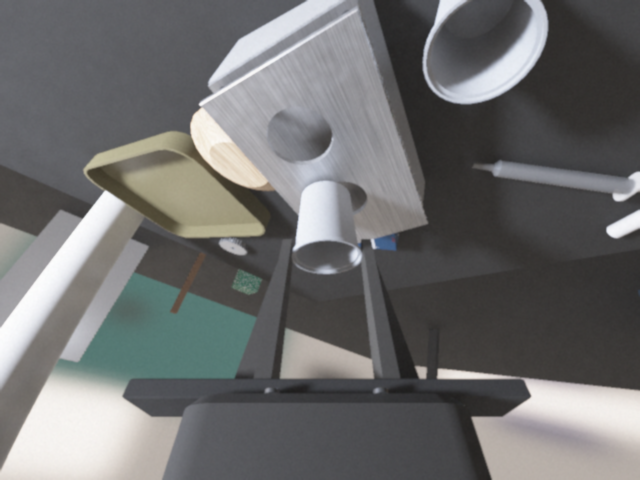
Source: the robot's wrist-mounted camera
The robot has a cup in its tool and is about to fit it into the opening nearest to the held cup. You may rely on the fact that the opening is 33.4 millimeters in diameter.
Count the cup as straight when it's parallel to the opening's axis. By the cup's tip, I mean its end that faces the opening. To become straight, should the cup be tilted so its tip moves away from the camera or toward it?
It should be tilted so its tip moves away from the camera.

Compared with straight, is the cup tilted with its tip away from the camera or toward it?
It's tilted with its tip toward the camera.

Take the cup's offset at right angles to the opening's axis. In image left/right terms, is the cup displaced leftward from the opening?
Yes

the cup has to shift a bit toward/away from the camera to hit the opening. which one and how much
away, 4.0 mm

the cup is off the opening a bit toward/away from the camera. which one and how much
toward, 4.0 mm

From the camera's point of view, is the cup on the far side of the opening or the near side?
The near side
